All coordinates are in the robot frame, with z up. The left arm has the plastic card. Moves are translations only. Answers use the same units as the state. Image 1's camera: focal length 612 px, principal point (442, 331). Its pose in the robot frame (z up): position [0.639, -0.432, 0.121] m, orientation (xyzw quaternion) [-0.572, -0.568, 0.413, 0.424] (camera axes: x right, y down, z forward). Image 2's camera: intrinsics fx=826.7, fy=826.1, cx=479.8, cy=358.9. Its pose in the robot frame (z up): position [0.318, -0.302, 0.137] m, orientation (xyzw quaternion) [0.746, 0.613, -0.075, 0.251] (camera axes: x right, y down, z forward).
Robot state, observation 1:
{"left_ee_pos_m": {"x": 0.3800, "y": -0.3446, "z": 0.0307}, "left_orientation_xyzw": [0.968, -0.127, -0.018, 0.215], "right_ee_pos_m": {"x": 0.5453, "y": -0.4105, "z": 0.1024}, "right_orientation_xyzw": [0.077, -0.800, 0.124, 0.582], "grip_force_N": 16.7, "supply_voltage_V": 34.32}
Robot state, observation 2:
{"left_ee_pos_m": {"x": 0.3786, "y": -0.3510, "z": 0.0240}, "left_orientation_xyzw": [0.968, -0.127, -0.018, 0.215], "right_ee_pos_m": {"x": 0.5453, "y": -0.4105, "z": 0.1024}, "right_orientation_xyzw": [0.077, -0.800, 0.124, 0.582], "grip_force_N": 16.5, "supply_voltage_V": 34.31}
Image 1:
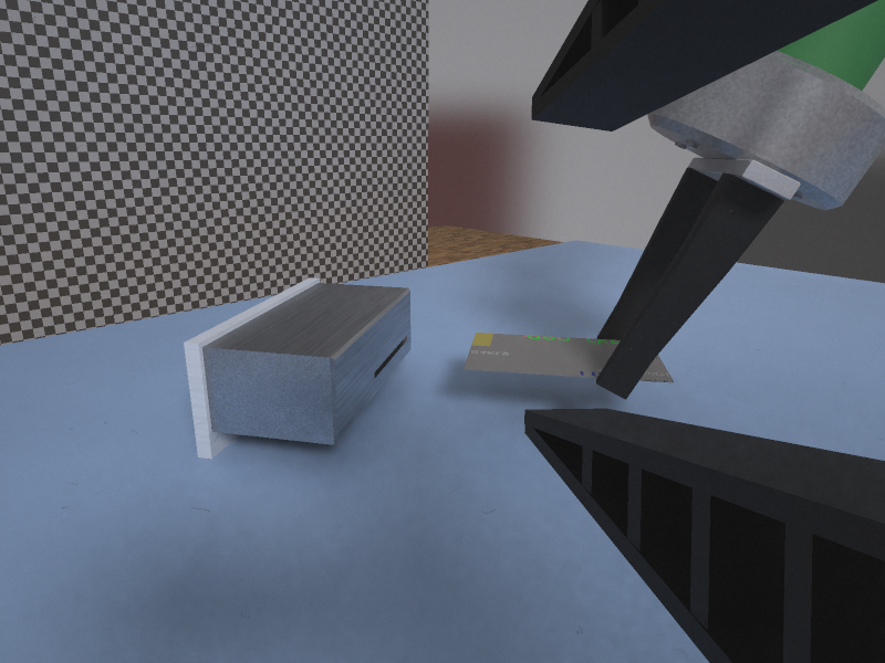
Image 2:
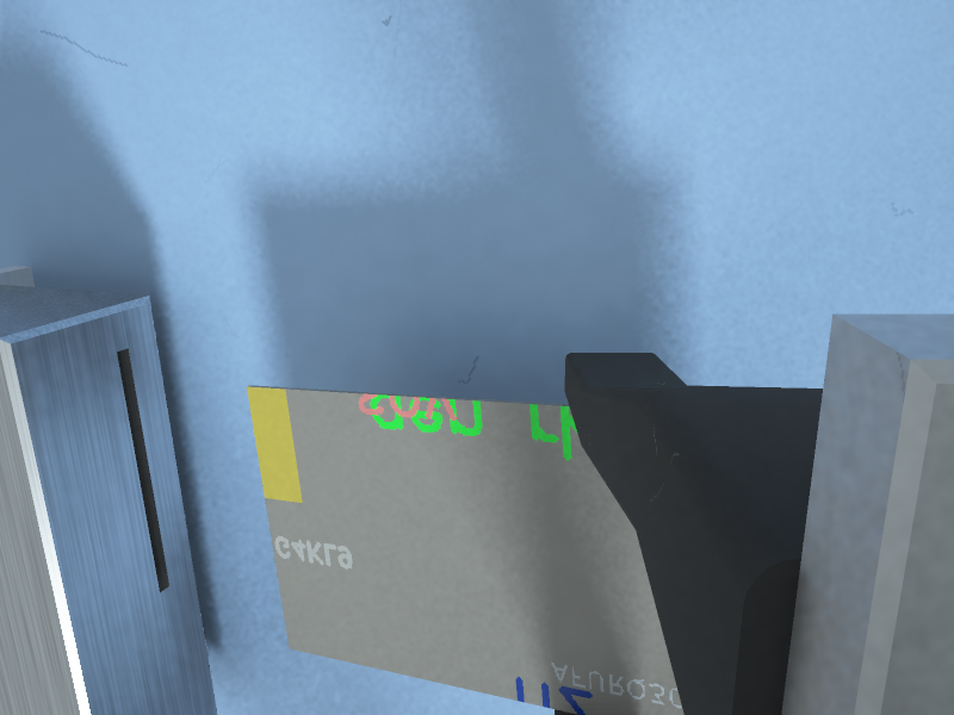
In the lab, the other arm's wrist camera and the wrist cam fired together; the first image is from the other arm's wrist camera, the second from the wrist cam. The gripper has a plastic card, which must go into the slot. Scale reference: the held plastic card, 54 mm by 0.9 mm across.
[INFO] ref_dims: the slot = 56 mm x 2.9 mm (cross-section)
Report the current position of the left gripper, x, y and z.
{"x": 0.3786, "y": -0.3510, "z": 0.0240}

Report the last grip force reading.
16.5 N
